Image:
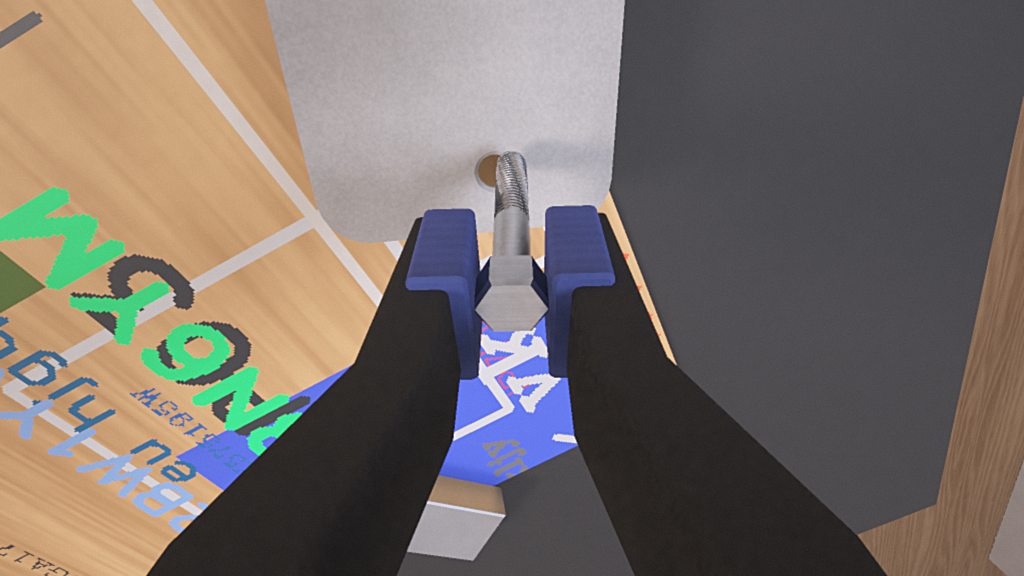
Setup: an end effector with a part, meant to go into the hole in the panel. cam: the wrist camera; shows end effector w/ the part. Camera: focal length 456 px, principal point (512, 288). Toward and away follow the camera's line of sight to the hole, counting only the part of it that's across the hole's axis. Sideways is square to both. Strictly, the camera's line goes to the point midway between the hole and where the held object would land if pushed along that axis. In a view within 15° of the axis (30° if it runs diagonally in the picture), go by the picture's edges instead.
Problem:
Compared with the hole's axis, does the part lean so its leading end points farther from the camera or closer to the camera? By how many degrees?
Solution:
closer, 6.0 degrees
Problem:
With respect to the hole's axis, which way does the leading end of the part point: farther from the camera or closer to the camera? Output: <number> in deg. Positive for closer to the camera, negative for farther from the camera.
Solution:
6.0
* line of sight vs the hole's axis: 16.4 degrees
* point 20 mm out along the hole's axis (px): (510, 202)
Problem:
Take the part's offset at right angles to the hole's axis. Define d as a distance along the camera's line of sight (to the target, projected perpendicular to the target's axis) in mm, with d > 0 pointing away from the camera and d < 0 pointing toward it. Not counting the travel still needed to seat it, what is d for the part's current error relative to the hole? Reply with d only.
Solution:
-1
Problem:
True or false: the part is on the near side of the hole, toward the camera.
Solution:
True
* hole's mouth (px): (495, 172)
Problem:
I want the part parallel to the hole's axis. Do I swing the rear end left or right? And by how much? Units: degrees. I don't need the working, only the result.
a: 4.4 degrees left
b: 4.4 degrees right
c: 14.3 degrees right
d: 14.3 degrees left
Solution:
c
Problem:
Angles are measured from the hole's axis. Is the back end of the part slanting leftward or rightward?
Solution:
It slants leftward.
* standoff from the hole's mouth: 6 mm
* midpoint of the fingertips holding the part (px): (511, 259)
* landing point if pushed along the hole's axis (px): (507, 157)
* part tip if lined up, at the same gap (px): (498, 179)
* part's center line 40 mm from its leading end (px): (511, 302)
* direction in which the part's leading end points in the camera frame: [0.00, -0.66, 0.75]
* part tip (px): (511, 164)
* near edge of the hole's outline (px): (486, 157)
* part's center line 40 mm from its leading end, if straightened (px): (566, 244)
